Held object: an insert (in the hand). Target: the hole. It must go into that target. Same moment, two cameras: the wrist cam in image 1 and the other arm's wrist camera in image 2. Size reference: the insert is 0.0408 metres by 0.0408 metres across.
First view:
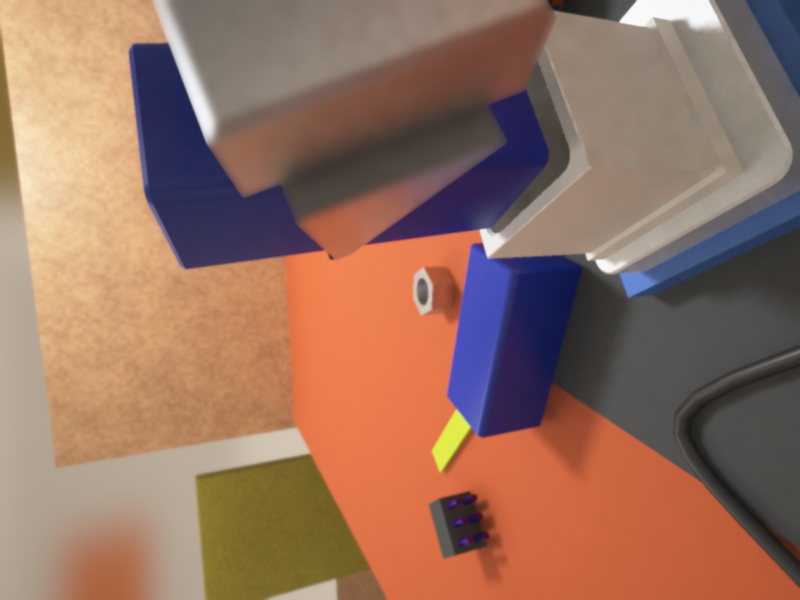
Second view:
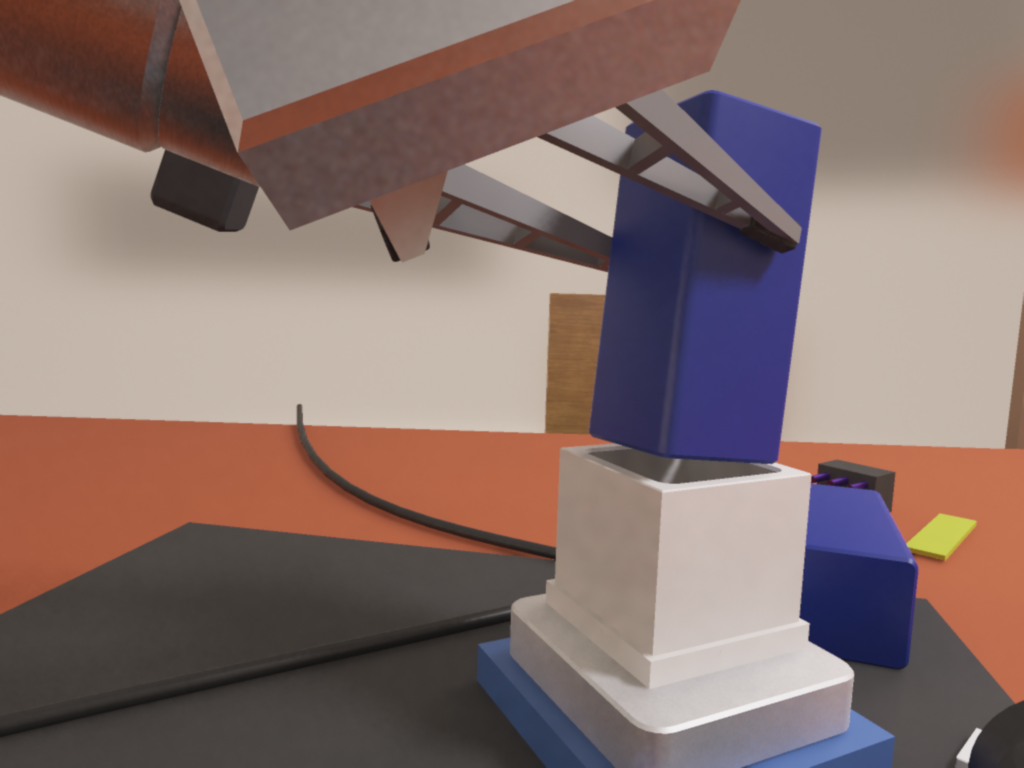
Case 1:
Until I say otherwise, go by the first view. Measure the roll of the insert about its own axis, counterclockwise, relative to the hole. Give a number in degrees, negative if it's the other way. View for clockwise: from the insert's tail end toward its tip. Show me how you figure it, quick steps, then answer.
Across its tip, its midline runs from [480, 87] to [517, 196]
Matched to the hole, that would run from [479, 88] to [518, 195]
So it's rolled about 2° clockwise
So: -2
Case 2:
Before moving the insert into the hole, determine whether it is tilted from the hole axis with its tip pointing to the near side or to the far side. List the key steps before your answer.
If it were straight, the insert would be seen about 57° from end-on
It's seen about 61° from end-on
Its tail end leans 61 - 57 = 4° to the far side, so its tip points to the near side
So: Near side
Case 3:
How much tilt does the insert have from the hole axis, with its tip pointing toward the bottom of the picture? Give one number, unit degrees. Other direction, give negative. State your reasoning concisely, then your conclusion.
Tip at [498, 140]
50 mm back along its center line: [333, 153]
If it were straight, that would be at [334, 131]
The difference has a component of 22.2 px toward the bottom of the picture
At about 3.95 px/mm, that's 22.2 / 3.95 = 5.6 mm
Its tail end leans asin(5.6 / 50) = 6° that way, so its tip points toward the top of the picture
So: -6
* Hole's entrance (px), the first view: [506, 145]
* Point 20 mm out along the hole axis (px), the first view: [447, 142]
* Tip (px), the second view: [678, 449]
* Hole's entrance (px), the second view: [679, 459]
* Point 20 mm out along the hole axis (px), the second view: [683, 392]
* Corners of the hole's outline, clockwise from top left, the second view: [582, 449], [689, 440], [784, 470], [665, 484]
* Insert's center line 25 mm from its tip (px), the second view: [689, 364]
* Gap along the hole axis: 3.3 mm
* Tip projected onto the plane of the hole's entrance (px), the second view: [678, 460]
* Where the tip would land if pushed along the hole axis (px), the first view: [507, 140]
